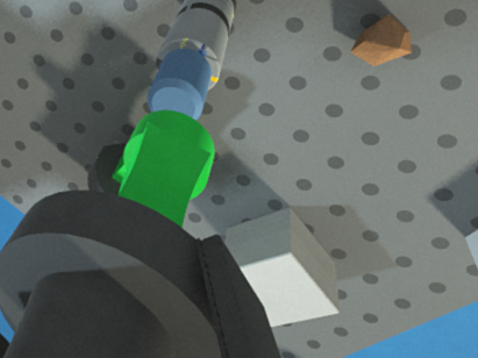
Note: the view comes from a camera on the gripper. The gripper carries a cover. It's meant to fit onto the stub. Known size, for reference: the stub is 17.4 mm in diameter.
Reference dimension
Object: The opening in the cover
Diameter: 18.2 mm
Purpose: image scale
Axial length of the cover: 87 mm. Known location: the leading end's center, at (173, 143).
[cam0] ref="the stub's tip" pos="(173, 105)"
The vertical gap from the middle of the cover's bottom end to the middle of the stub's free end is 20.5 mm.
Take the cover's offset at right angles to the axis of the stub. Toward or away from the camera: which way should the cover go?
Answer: Away from the camera

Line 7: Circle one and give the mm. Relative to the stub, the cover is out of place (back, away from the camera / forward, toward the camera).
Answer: Forward, toward the camera, 3.1 mm

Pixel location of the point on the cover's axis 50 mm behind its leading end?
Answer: (105, 315)

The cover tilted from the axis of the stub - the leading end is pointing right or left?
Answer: Right

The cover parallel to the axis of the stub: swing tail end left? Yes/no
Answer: No

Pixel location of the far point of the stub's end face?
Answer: (167, 122)

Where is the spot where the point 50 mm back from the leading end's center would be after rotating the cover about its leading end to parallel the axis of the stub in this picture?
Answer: (118, 316)

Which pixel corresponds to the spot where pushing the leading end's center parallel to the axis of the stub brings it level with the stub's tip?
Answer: (187, 101)

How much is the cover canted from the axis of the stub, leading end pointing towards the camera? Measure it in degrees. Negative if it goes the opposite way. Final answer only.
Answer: 2
